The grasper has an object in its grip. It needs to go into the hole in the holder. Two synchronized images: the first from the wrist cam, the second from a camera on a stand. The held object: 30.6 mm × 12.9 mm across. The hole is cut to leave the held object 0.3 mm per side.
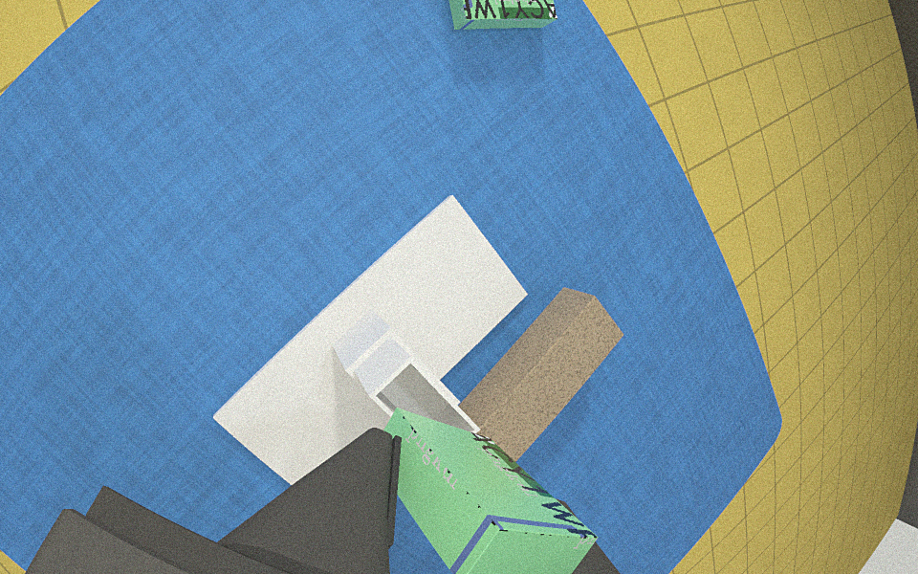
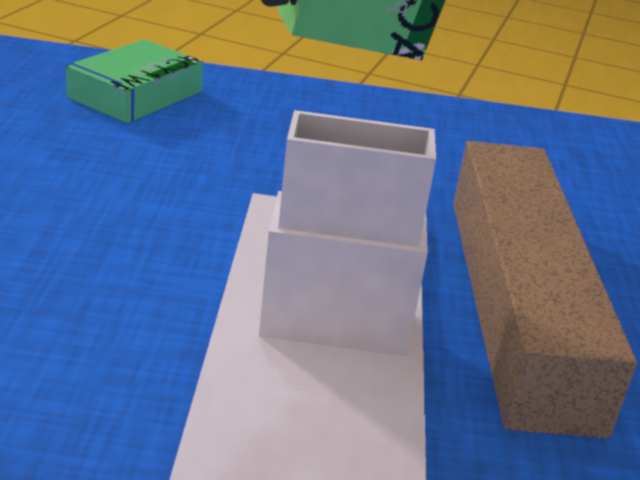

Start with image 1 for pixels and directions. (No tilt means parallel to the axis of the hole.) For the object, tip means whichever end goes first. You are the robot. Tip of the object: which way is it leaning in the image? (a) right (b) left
b
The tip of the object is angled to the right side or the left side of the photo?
It is angled to the left side.
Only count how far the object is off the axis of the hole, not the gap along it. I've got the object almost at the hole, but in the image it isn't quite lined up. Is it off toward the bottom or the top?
top
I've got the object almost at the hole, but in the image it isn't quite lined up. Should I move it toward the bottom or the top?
bottom
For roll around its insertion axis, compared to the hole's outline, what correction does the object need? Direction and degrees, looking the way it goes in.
Clockwise 20°
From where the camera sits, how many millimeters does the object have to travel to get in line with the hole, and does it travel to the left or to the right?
6.4 mm, to the right
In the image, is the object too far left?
Yes
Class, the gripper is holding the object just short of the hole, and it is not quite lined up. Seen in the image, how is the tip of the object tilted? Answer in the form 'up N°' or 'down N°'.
up 8°
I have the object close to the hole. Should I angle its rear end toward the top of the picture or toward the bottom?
Top
